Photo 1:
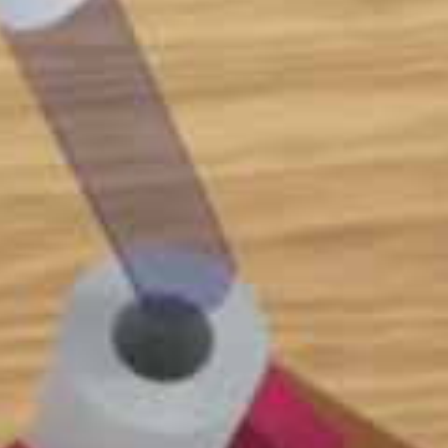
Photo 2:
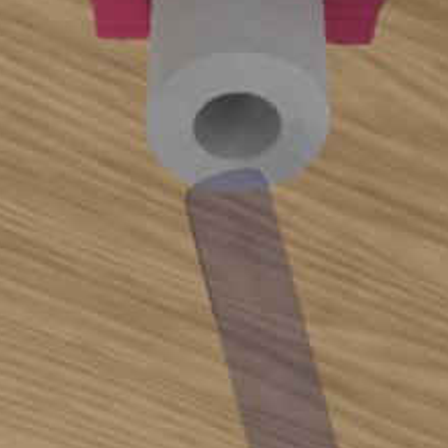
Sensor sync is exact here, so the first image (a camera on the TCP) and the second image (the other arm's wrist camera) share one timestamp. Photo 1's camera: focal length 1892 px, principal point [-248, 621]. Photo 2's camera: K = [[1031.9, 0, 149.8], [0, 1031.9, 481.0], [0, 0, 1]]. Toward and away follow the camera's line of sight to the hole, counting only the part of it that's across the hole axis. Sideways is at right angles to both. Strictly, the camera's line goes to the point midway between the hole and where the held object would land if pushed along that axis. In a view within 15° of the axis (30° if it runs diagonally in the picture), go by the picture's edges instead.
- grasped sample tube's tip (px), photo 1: [189, 284]
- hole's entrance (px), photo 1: [162, 337]
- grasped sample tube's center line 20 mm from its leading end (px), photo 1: [125, 152]
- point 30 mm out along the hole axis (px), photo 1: [227, 173]
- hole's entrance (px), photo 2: [237, 127]
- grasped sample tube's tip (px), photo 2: [223, 184]
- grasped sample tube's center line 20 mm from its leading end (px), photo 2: [267, 352]
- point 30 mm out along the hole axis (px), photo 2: [237, 336]
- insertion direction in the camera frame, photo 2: [0.04, -0.89, 0.46]
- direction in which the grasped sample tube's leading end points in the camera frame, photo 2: [-0.25, -0.97, 0.05]
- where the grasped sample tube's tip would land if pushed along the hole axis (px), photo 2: [223, 130]
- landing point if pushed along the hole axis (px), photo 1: [172, 326]
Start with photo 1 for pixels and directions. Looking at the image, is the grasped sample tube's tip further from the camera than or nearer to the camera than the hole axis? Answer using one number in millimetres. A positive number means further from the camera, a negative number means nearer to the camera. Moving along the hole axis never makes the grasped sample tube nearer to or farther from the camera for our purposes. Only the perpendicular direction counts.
2
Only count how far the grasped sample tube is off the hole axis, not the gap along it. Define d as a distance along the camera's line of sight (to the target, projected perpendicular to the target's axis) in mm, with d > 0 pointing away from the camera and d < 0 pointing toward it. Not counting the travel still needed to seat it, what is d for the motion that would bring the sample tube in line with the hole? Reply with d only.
-2
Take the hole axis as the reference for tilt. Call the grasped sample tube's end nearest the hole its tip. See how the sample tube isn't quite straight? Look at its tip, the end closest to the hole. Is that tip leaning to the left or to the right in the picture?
Right
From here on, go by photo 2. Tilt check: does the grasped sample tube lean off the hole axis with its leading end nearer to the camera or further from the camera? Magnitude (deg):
26 degrees nearer
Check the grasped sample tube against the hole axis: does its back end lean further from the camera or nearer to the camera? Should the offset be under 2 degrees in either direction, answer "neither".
further
